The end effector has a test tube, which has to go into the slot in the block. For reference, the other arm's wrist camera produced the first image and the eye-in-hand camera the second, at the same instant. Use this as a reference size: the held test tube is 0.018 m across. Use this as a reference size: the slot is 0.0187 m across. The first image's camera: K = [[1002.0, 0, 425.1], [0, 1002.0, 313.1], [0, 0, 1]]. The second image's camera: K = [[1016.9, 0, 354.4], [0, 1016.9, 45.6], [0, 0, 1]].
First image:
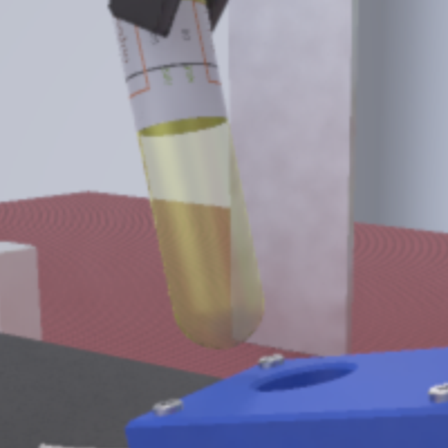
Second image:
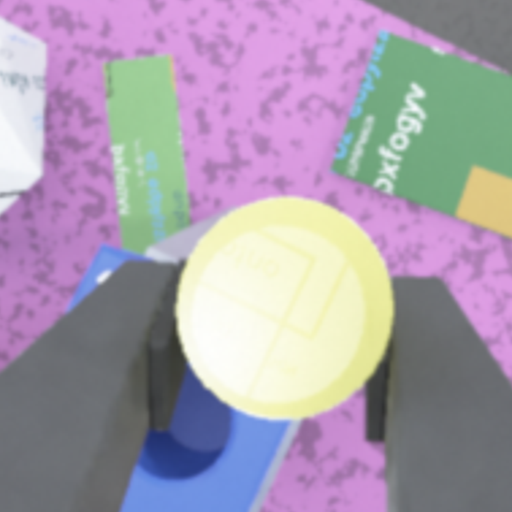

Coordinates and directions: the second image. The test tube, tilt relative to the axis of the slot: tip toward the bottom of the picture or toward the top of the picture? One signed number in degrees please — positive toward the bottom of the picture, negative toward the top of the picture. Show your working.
Tip at x=268, y=322
50 mm back along its center line: x=275, y=315
If it were straight, that would be at x=239, y=325
The difference has a component of 9.9 px toward the top of the picture
At about 8.58 px/mm, that's 9.9 / 8.58 = 1.2 mm
Its back end leans asin(1.2 / 50) = 1° that way, so its tip points toward the bottom of the picture
Final answer: 1

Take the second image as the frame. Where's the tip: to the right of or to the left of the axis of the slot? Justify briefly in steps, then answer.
Tip at x=268, y=322, slot at x=176, y=422
Gap along the axis ≈ 5.3 mm
Pushed straight in, it lands at x=271, y=322
Its miss has a component of 91.5 px right
Scale that way ≈ 5.86 px/mm
Offset = 91.5 / 5.86 = 15.6 mm
Final answer: right

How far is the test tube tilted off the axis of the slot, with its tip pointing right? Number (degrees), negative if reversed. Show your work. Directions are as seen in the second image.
Tip at x=268, y=322
50 mm back along its center line: x=275, y=315
If it were straight, that would be at x=239, y=325
The difference has a component of 35.7 px right
At about 8.29 px/mm, that's 35.7 / 8.29 = 4.3 mm
Its back end leans asin(4.3 / 50) = 5° that way, so its tip points left
Final answer: -5

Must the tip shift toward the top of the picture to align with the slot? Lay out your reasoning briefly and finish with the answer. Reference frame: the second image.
Tip at x=268, y=322, slot at x=176, y=422
Gap along the axis ≈ 5.3 mm
Pushed straight in, it lands at x=271, y=322
Its miss has a component of 100.5 px toward the top of the picture
Scale that way ≈ 6.14 px/mm
Offset = 100.5 / 6.14 = 16.4 mm
Final answer: no

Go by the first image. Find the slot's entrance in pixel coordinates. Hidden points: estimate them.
x=304, y=376

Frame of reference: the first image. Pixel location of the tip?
x=227, y=347

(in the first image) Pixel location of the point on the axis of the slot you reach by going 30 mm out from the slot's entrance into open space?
x=274, y=216

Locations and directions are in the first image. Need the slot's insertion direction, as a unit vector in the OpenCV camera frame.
[0.16, 0.98, 0.15]

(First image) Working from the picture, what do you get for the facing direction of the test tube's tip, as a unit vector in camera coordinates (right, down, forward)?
[0.19, 0.98, 0.06]

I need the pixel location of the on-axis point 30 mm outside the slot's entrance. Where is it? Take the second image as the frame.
x=142, y=445

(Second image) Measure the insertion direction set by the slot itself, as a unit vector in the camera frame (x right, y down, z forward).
[-0.01, 0.26, 0.97]

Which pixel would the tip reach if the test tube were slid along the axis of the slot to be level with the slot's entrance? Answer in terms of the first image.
x=232, y=373

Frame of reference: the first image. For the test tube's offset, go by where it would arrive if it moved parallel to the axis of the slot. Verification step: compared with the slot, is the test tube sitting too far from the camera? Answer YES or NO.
YES
